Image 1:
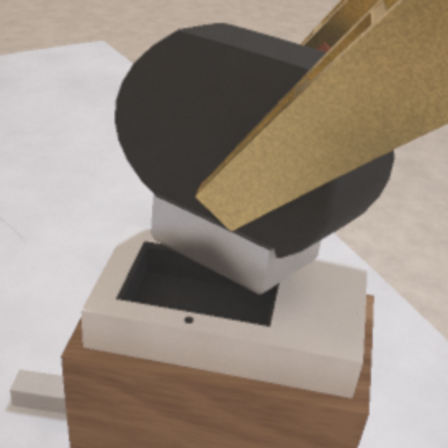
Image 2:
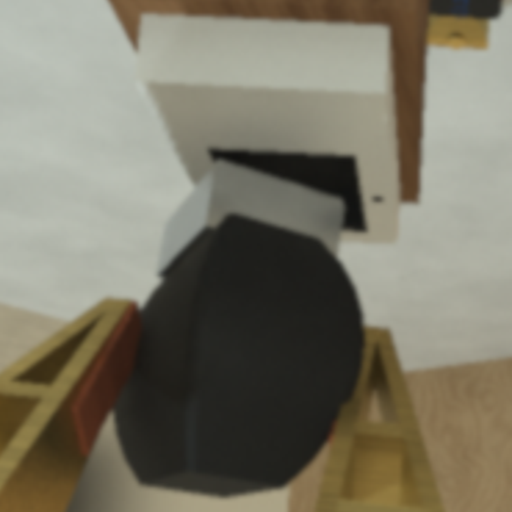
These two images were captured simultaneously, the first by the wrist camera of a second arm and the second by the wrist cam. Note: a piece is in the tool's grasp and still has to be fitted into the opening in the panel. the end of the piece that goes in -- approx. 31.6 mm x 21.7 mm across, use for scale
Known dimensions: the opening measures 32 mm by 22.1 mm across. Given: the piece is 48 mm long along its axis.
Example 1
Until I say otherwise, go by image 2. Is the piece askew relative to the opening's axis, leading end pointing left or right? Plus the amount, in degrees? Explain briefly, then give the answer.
Leading end at x=251, y=208
30 mm back along its center line: x=224, y=376
If it were straight, that would be at x=237, y=378
The difference has a component of 12.4 px left
At about 6.15 px/mm, that's 12.4 / 6.15 = 2.0 mm
Its tail end leans asin(2.0 / 30) = 4° that way, so its leading end points right
Answer: 4 degrees right
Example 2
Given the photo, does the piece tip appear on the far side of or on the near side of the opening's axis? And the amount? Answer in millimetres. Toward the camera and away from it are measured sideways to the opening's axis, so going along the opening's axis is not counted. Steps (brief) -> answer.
Image 2: leading end at x=251, y=208, opening at x=295, y=194
Image 1: leading end at x=233, y=250, opening at x=203, y=280
Let g be the gap along the axis, d the offset away from image 2's camera, and s the offset to the right in image 2
s ≈ -7.3 mm
In image 2 it looks 3.2 mm out along the axis: 0.92 g + 0.39 d + 0.01 s = 3.2
In image 1 it looks 6.3 mm across the axis (right is positive): -0.94 d - 0.33 s = 6.3
Solving: g = 5.3 mm, d = -4.1 mm
Answer: 4.1 mm to the near side
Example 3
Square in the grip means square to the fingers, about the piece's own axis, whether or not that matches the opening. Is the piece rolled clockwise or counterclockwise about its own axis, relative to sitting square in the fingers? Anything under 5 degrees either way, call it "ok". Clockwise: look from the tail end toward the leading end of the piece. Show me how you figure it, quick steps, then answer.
Across its leading end, its midline runs from x=192, y=190 to x=306, y=225
Square in the fingers, that would run from x=191, y=202 to x=310, y=215
So it's rolled about 29° clockwise
Answer: Clockwise
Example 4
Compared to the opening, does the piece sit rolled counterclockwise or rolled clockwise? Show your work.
Across its leading end, its midline runs from x=192, y=190 to x=306, y=225
Matched to the opening, that would run from x=191, y=202 to x=310, y=215
So it's rolled about 29° clockwise
Answer: Clockwise
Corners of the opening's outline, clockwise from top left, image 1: x=147, y=243, x=278, y=266, x=266, y=323, x=120, y=297
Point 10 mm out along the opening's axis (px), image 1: x=206, y=243
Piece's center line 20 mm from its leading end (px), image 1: x=244, y=170
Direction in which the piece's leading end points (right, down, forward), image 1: [-0.10, 0.73, 0.67]
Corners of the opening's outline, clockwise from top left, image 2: x=214, y=151, x=350, y=157, x=362, y=230, x=249, y=225
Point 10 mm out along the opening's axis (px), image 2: x=291, y=247
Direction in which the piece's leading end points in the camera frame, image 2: [0.11, -0.98, 0.19]
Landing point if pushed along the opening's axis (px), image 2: x=253, y=179
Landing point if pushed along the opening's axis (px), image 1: x=231, y=268
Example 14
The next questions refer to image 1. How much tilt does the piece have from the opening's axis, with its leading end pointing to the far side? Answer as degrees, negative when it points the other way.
-4
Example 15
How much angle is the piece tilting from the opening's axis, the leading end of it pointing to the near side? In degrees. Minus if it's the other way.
4
